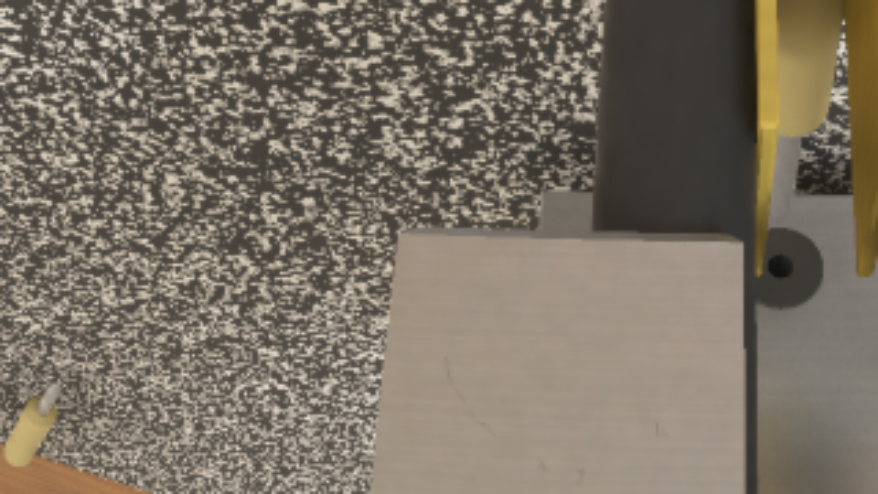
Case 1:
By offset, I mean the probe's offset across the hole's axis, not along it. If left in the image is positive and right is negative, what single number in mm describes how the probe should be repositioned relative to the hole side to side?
-1.0 mm

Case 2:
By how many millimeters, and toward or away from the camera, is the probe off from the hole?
1.9 mm toward the camera.

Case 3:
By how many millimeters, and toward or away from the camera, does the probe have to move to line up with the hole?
1.9 mm away from the camera.
